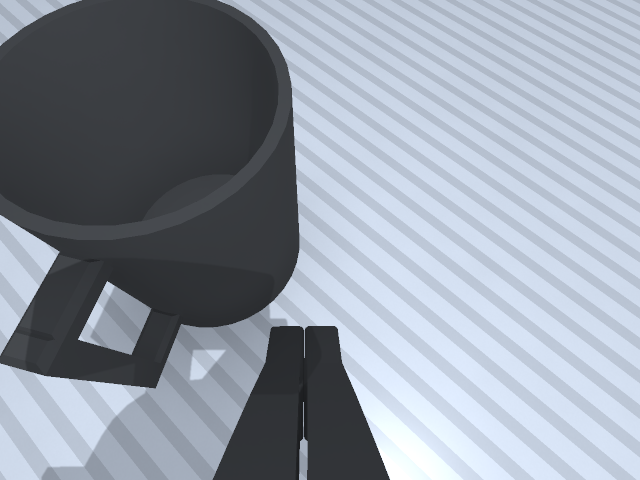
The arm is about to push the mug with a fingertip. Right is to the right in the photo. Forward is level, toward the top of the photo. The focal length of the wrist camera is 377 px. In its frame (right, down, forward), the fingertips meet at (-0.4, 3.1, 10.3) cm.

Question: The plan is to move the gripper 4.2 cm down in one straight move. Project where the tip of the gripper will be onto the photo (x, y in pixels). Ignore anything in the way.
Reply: (305, 366)

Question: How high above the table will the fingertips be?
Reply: 2.8 cm

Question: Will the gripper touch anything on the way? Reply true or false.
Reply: false

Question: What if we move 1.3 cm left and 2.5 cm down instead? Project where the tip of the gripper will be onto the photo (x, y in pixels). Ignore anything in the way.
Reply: (265, 361)

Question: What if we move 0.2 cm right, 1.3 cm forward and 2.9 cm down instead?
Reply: (312, 324)
